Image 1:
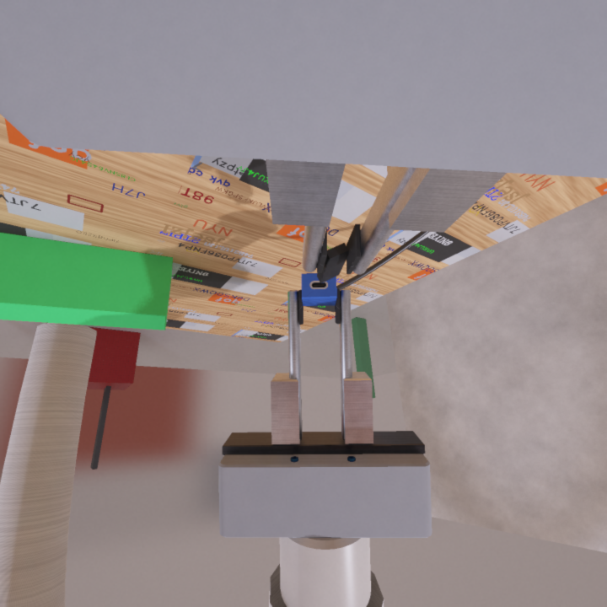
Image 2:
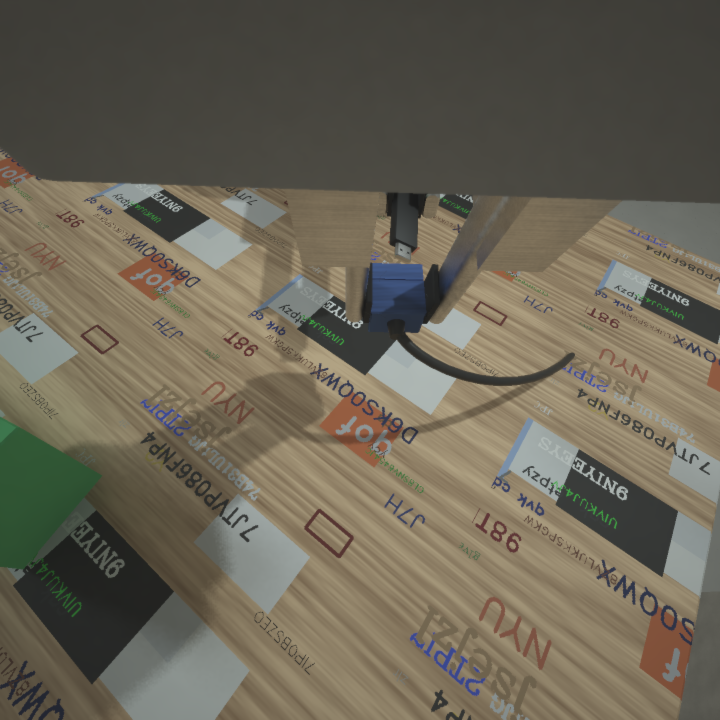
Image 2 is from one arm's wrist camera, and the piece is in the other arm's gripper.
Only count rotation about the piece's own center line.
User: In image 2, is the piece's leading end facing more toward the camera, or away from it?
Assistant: toward
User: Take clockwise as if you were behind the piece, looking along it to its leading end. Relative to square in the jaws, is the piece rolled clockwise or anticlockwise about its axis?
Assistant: anticlockwise
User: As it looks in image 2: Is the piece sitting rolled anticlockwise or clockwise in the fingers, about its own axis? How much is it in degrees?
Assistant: 28° clockwise
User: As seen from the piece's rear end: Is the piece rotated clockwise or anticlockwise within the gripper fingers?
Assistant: anticlockwise
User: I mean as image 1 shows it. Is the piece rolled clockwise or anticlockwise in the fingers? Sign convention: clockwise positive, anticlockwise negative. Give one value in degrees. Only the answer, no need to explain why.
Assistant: -28
